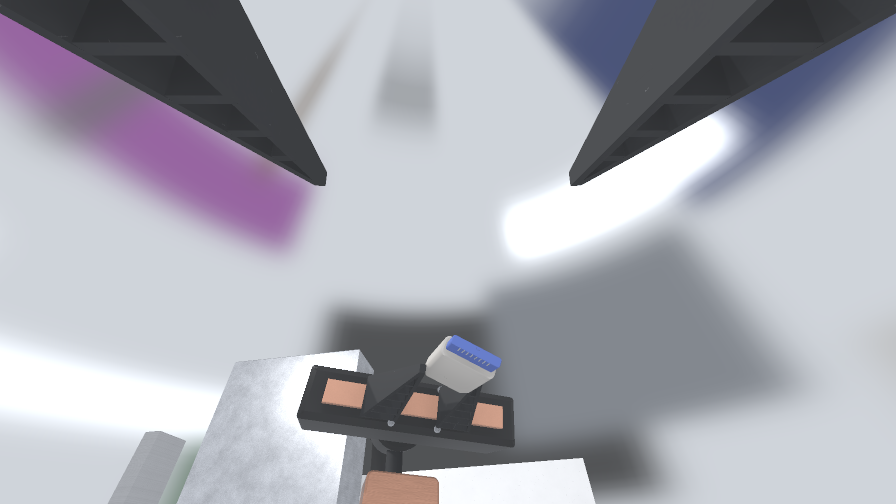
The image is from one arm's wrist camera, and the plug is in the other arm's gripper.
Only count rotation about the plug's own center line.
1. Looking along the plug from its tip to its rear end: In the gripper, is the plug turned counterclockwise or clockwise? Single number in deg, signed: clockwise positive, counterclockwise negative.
17
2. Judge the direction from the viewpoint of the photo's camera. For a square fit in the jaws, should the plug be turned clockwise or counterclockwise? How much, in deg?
counterclockwise, 17°
